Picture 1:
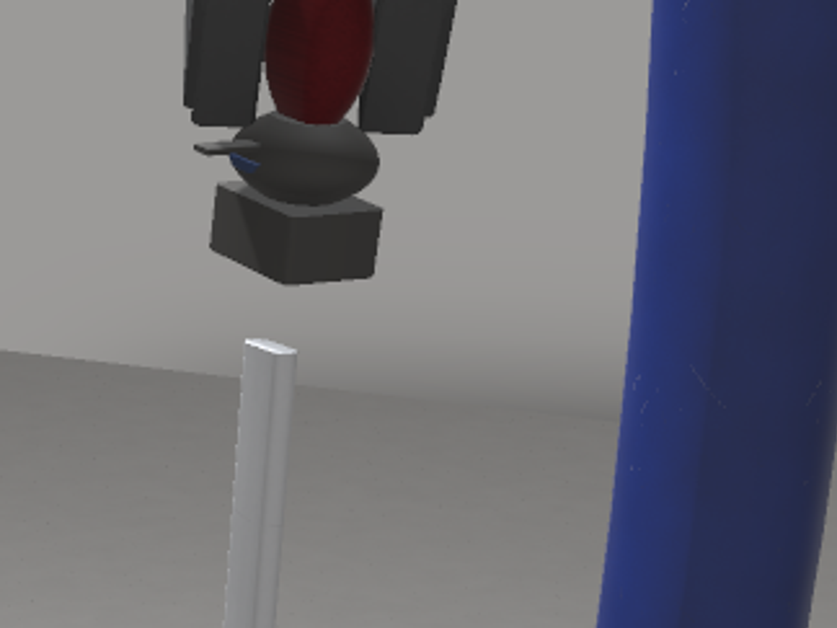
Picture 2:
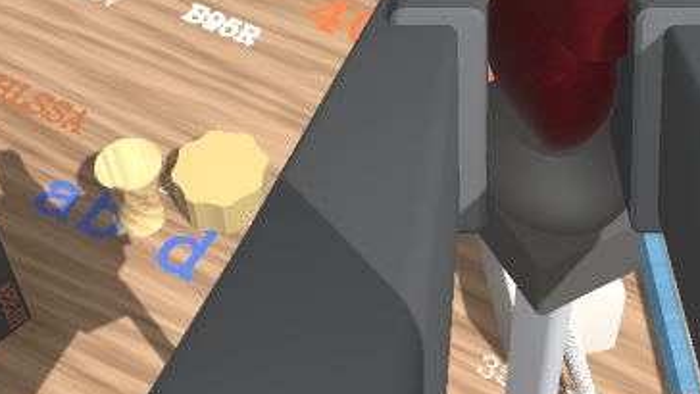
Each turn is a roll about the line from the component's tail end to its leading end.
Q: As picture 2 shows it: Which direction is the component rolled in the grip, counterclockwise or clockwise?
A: Counterclockwise

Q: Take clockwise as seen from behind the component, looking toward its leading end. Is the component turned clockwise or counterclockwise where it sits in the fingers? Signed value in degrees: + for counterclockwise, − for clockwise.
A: 30
